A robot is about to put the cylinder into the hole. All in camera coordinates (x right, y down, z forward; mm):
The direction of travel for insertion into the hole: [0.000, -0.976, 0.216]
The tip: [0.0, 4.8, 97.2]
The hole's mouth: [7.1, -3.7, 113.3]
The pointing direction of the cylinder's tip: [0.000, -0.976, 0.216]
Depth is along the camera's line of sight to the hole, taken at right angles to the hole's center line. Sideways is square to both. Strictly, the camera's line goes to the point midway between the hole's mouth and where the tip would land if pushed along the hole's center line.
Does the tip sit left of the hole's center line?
Yes
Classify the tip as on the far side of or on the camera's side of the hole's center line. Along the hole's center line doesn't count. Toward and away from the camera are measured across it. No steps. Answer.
Camera's side
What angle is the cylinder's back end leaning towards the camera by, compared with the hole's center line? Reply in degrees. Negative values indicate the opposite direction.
0
